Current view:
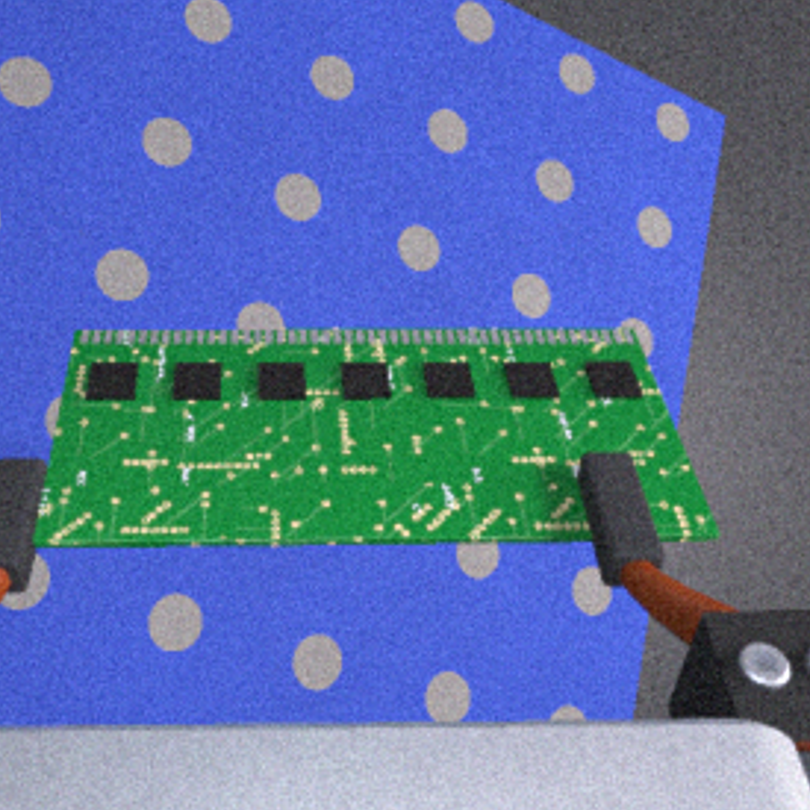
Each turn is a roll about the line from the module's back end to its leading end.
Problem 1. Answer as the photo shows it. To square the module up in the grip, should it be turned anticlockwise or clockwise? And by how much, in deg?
Anticlockwise, 2.4 degrees
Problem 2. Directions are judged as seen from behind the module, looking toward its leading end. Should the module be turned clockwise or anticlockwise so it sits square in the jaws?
Anticlockwise
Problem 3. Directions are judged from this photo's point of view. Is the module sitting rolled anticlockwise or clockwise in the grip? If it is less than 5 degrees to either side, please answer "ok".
ok
